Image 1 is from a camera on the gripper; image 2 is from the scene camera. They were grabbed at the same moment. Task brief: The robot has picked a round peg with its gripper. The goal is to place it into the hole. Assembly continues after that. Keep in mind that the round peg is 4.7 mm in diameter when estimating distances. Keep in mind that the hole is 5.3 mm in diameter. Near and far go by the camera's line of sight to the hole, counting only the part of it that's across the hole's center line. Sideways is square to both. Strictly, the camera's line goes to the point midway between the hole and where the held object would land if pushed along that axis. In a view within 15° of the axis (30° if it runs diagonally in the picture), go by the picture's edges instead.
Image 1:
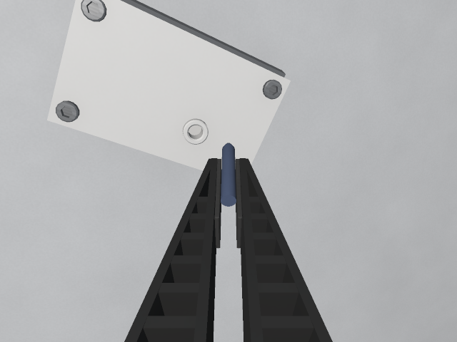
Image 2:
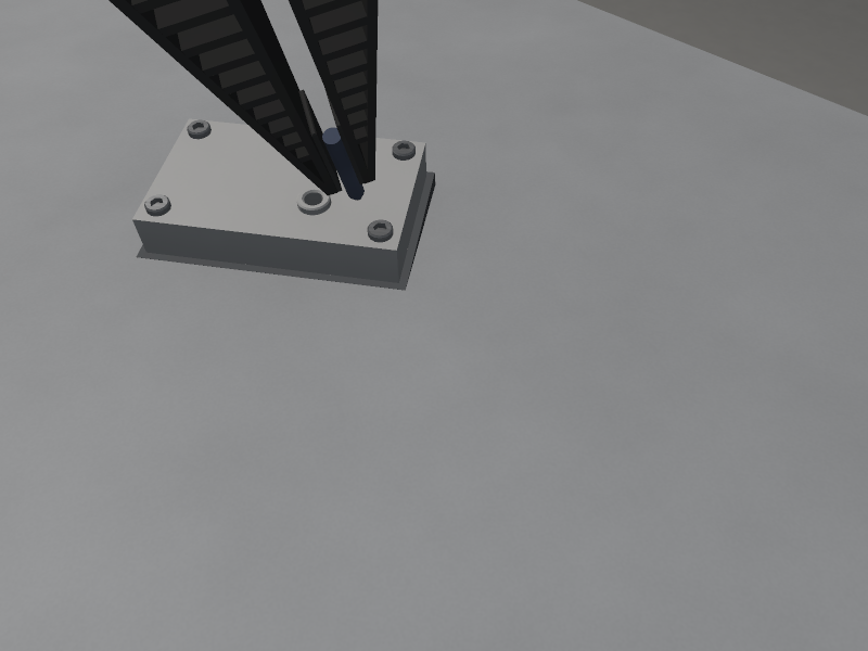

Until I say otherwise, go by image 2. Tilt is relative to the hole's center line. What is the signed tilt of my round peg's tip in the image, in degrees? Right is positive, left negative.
9°
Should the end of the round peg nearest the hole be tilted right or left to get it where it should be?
left
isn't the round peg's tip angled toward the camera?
no
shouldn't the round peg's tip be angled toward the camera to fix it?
yes
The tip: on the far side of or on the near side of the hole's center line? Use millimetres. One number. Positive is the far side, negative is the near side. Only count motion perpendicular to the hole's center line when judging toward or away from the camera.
-4.1
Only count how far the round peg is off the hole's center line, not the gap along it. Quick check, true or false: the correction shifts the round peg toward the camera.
False
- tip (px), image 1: [228, 145]
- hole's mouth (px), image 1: [195, 132]
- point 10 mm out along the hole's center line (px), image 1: [198, 140]
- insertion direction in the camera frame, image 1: [-0.19, -0.38, 0.90]
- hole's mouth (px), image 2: [313, 197]
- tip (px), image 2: [358, 196]
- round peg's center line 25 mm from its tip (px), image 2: [336, 146]
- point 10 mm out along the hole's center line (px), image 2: [308, 169]
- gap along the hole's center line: 1.9 mm
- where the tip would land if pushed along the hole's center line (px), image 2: [358, 201]
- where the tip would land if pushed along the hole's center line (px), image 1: [227, 143]
